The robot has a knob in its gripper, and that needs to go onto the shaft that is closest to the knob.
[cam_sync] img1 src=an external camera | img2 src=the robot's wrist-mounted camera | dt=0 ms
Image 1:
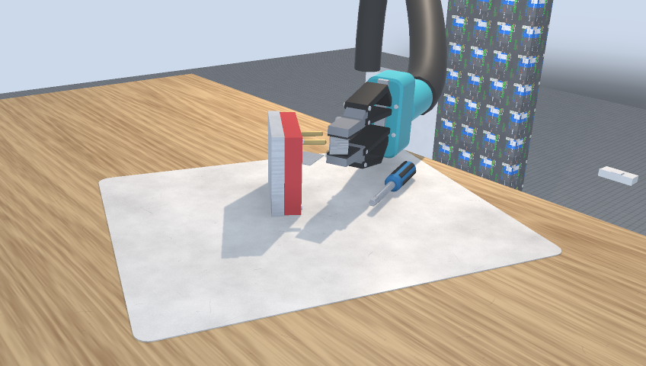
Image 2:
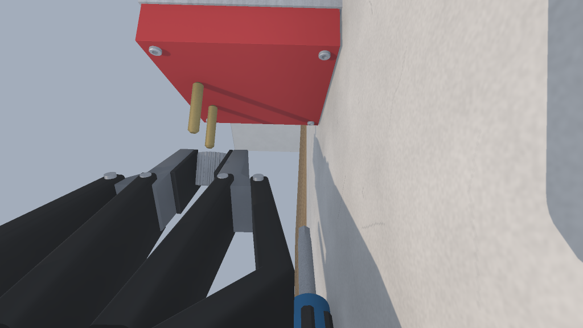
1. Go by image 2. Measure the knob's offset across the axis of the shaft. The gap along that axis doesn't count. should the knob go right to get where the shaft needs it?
no

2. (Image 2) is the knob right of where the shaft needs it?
yes

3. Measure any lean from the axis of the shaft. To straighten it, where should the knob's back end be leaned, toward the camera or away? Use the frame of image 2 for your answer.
It should be leaned toward the camera.

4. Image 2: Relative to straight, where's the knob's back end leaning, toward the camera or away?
It's leaning away from the camera.

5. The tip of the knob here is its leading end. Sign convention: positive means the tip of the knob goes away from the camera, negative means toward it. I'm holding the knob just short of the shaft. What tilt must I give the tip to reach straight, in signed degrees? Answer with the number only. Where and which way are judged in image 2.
5
